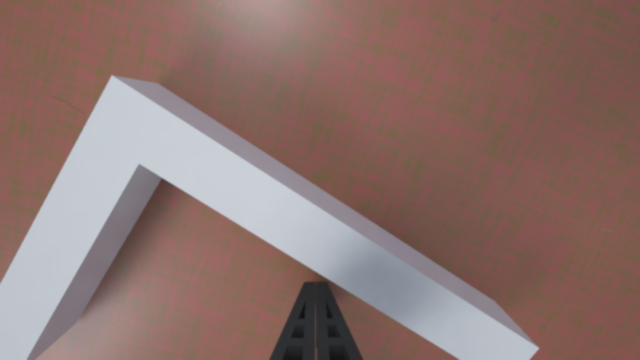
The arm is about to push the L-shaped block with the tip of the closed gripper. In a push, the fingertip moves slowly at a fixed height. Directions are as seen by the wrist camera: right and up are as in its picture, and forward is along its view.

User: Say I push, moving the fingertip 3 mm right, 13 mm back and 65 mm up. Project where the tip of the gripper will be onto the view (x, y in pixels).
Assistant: (324, 135)

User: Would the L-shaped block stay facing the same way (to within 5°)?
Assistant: No
